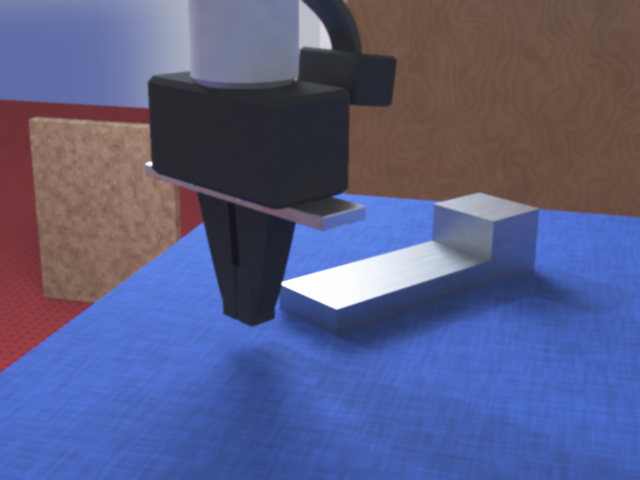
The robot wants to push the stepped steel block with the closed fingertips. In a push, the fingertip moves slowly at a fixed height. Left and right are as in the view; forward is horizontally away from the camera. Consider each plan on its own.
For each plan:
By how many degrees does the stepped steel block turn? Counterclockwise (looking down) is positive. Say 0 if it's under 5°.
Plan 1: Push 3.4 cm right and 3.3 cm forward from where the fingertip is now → 0
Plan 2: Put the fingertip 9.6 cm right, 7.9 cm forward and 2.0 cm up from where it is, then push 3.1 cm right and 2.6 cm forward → 0
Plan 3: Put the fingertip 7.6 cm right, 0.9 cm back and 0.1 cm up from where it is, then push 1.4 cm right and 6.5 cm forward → -15
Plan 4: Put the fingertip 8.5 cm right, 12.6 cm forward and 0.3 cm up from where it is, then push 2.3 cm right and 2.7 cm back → -19
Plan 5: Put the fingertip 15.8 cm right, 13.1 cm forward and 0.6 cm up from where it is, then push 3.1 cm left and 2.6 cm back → 0
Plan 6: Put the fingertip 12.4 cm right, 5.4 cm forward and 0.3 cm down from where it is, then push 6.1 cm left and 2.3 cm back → -12
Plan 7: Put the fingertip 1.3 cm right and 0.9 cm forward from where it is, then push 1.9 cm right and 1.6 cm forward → 0
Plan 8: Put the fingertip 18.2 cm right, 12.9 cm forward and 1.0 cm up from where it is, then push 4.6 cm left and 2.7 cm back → 0
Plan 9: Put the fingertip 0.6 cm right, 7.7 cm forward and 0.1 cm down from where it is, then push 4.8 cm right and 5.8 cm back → 30
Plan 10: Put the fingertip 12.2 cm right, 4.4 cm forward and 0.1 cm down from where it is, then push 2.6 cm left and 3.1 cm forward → 0
